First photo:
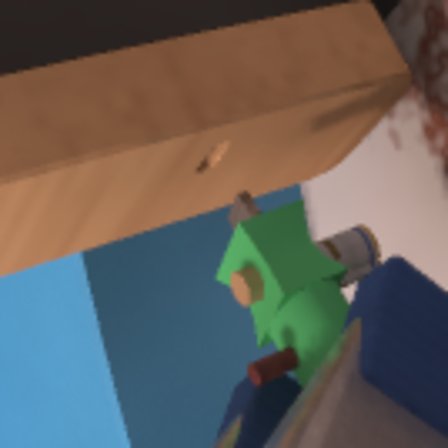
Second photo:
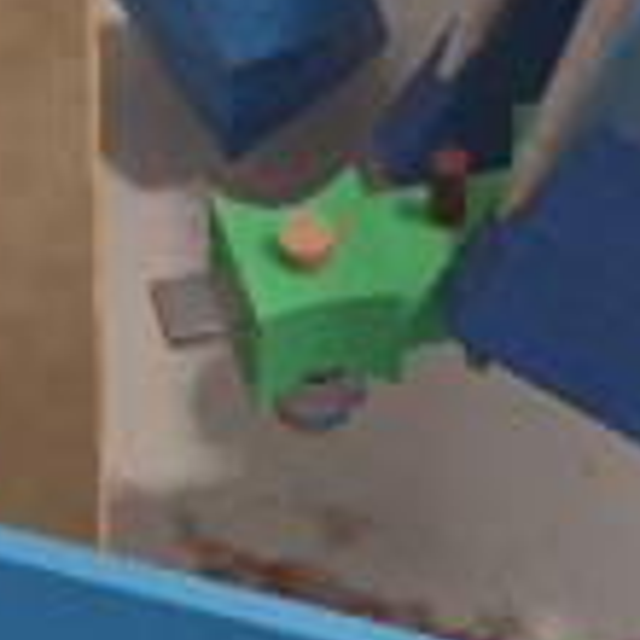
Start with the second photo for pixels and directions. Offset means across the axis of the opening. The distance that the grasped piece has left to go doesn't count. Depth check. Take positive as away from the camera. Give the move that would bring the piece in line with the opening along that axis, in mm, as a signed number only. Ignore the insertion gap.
+0.8

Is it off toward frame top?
No

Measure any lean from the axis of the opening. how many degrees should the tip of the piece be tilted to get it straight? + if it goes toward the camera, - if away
-6°

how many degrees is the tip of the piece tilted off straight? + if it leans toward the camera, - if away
+6°

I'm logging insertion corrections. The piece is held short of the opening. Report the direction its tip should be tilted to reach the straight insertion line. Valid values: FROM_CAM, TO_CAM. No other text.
FROM_CAM

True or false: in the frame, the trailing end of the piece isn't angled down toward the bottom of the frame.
True
